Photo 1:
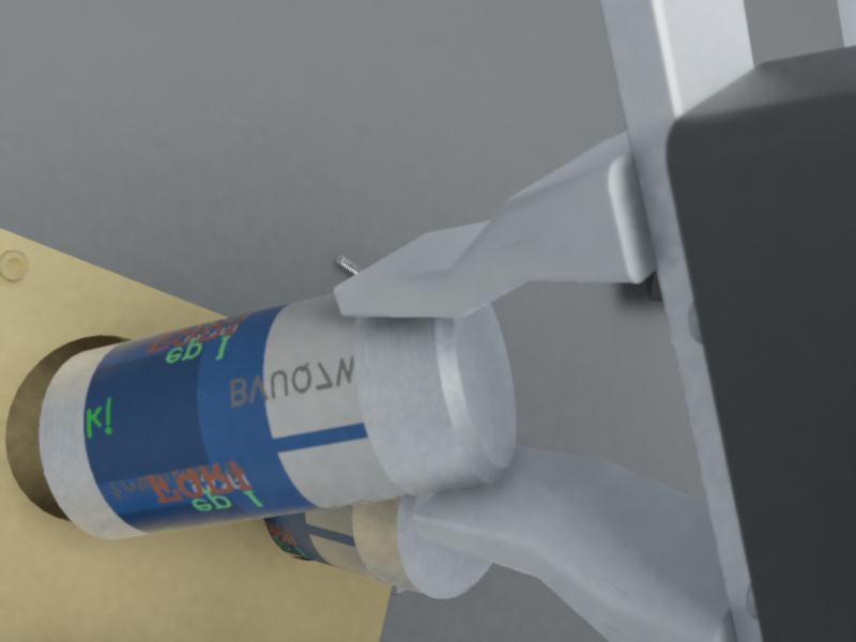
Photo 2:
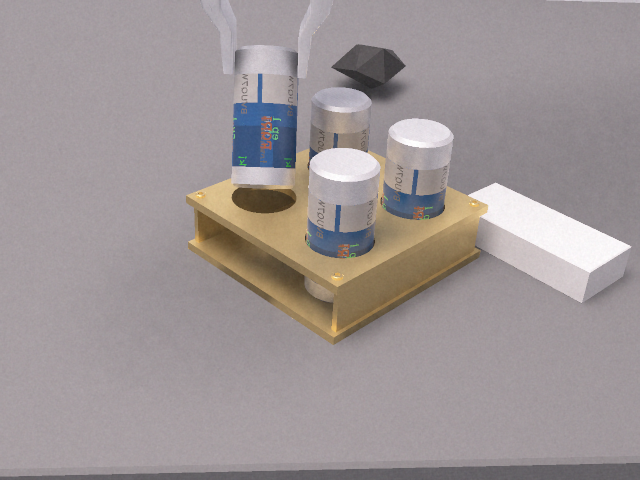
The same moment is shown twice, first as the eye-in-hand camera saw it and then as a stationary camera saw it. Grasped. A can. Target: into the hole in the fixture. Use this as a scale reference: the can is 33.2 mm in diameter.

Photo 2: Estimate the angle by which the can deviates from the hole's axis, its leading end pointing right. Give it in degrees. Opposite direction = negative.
-1

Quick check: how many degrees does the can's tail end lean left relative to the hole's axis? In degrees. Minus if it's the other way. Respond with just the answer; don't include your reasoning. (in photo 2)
-1

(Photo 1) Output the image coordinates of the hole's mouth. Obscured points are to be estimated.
(101, 428)

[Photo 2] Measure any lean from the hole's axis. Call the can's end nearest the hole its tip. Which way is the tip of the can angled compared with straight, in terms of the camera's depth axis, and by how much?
Toward the camera, 27°

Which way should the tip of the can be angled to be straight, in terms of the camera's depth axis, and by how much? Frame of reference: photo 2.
Away from the camera, 27°

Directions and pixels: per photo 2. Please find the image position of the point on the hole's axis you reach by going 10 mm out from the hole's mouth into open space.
(264, 180)

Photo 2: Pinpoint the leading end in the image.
(263, 188)

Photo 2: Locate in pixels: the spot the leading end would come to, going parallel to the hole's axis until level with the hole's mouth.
(263, 201)

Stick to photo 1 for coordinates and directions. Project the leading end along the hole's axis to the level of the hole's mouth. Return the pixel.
(80, 439)

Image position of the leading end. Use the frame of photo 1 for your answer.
(101, 444)

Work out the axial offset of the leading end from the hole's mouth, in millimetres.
8 mm

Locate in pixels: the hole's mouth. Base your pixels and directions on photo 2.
(264, 197)

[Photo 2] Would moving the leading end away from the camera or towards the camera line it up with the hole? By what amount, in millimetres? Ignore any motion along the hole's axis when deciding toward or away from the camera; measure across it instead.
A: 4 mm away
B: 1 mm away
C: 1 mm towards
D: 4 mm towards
A

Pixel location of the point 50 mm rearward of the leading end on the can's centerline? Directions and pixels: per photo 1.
(358, 395)

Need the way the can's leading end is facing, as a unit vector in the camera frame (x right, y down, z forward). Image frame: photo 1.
[-0.93, 0.20, 0.31]

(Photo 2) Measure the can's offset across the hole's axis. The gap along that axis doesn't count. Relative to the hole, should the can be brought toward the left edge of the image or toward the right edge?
It should be brought toward the right edge.

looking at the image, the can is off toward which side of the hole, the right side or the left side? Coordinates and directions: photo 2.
the left side

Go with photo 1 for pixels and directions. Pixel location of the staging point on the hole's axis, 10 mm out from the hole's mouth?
(128, 434)

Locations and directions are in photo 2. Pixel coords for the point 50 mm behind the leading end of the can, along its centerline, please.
(266, 91)
